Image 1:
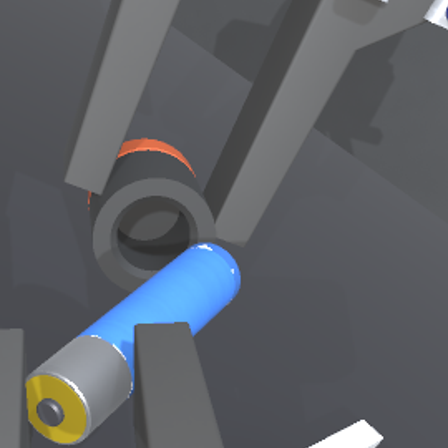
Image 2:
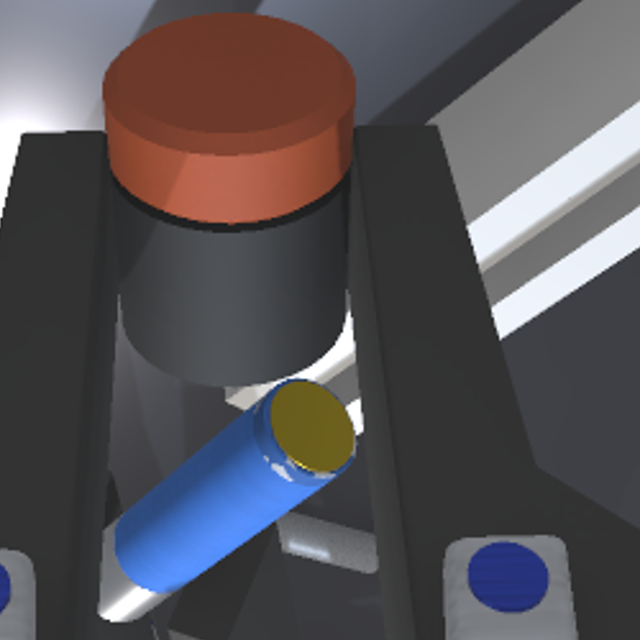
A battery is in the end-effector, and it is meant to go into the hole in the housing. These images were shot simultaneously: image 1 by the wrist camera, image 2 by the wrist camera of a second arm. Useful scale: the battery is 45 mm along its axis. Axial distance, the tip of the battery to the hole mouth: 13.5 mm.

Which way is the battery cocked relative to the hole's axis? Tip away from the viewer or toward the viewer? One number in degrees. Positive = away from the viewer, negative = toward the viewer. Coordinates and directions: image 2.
-16
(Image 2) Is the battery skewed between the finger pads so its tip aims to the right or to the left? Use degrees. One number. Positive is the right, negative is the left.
34
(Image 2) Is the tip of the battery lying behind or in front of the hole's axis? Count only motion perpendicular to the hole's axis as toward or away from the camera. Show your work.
Image 2: tip at (313, 425), hole at (234, 308)
Image 1: tip at (210, 273), hole at (154, 238)
Let g be the gap along the axis, d the offset away from image 2's camera, and s the offset to the right in image 2
s ≈ 7.4 mm
In image 2 it looks 11.4 mm out along the axis: 0.75 g - 0.66 d + 0.02 s = 11.4
In image 1 it looks 7.5 mm out along the axis: 0.36 g + 0.76 d + 0.54 s = 7.5
Solving: g = 13.5 mm, d = -1.8 mm
So: In front
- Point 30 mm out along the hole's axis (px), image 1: (174, 313)
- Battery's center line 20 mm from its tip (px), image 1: (147, 327)
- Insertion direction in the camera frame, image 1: [-0.04, -0.50, 0.87]
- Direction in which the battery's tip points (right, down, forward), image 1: [0.53, -0.47, 0.71]
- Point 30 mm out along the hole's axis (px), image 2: (238, 525)
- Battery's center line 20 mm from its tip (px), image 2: (213, 503)
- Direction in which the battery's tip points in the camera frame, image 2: [0.51, -0.49, -0.71]
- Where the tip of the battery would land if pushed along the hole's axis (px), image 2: (315, 320)
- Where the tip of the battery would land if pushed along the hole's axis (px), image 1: (198, 243)
